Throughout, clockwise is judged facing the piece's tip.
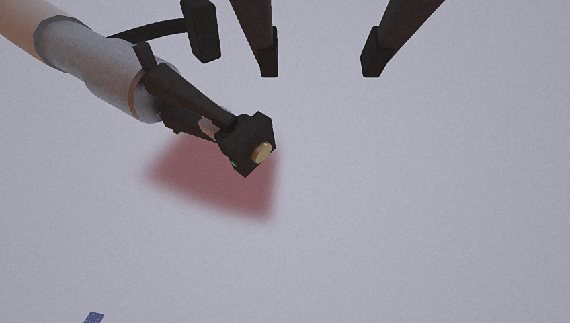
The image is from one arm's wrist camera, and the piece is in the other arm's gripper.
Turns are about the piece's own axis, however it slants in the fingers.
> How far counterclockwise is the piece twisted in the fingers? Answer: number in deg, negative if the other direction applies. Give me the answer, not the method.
6
